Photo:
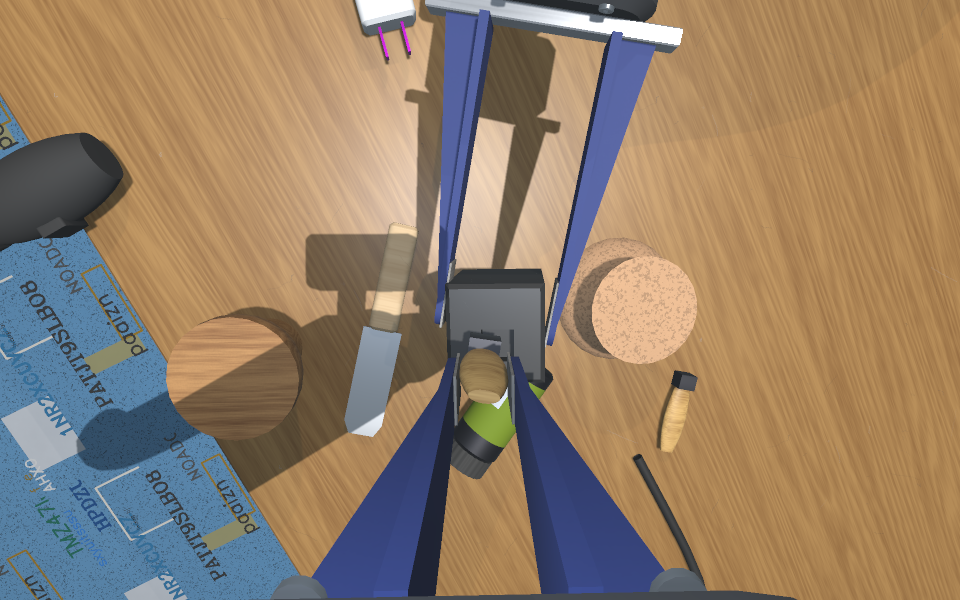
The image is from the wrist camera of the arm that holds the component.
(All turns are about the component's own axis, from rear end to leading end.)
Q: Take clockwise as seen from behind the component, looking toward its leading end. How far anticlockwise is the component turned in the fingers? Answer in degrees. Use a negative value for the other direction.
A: -10
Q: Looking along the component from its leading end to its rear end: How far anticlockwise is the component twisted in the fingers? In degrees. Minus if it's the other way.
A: 10
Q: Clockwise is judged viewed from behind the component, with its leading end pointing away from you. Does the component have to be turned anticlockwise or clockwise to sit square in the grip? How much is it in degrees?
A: 10° anticlockwise
